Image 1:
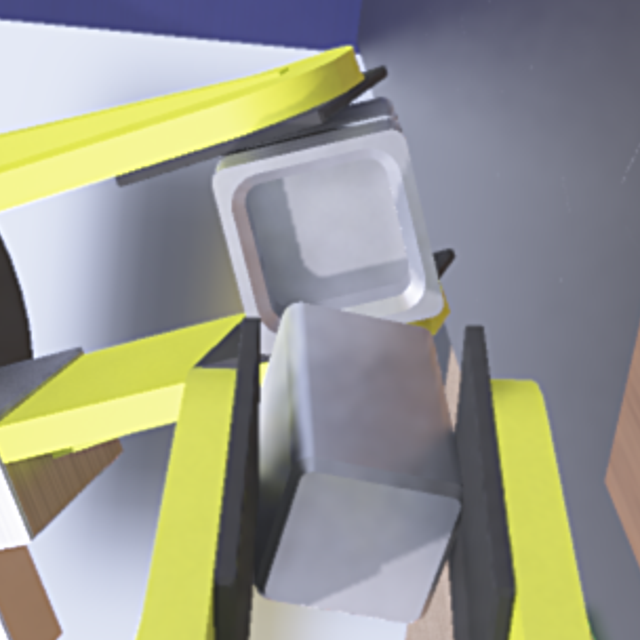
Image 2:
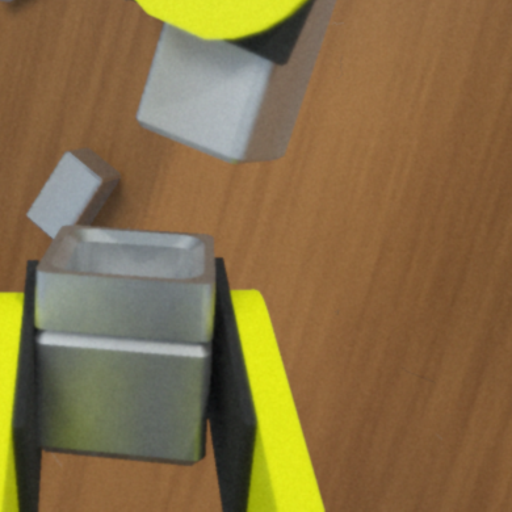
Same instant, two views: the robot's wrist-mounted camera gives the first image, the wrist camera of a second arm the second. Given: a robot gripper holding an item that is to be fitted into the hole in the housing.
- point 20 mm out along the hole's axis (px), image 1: [331, 299]
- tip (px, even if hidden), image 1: [342, 374]
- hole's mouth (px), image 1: [328, 243]
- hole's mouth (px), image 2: [131, 251]
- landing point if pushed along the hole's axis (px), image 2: [202, 259]
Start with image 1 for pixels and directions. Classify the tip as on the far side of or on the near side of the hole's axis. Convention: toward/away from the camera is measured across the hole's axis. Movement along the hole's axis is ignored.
far side
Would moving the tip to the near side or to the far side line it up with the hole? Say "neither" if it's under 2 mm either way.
near side
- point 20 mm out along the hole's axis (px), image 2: [137, 99]
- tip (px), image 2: [209, 142]
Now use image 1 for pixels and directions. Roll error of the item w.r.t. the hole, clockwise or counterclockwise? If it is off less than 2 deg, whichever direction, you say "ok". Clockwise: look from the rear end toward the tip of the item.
clockwise
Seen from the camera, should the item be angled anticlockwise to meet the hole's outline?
Yes
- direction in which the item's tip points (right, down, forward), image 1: [-0.05, -0.39, 0.92]
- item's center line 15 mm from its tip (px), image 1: [352, 470]
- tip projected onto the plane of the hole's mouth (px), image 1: [339, 324]
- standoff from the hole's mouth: 15 mm
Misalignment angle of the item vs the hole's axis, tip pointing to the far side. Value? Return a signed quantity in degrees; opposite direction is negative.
-14
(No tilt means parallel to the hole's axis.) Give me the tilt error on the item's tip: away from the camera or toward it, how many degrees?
Toward the camera, 14°
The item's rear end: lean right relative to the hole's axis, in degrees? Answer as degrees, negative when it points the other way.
2
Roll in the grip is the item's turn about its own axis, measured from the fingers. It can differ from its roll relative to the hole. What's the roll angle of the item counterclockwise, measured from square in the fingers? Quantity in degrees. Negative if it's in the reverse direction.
-13
